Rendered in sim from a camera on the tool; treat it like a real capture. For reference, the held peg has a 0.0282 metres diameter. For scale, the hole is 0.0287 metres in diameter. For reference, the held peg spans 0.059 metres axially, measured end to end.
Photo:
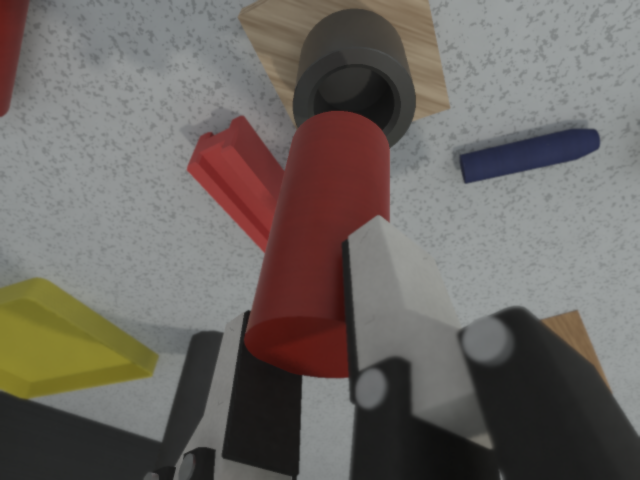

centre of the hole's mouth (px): (353, 110)
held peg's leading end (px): (339, 154)
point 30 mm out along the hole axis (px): (355, 161)
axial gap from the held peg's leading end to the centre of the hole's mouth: 0.0339 m
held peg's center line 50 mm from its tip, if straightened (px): (339, 300)
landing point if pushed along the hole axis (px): (339, 96)
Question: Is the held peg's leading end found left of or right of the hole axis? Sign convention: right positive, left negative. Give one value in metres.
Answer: -0.0047
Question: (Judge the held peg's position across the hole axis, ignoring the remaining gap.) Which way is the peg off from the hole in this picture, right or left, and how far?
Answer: Left, 4.7 mm
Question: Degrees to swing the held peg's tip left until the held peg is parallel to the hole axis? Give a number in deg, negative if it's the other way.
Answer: 4.4
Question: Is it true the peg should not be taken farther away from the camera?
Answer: No
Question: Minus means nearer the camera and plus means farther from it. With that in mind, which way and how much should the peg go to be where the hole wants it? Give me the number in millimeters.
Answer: +5.5 mm
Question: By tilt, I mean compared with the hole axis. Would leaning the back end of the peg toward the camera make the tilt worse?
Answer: No
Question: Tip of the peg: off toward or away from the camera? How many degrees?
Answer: Toward, 4.0°
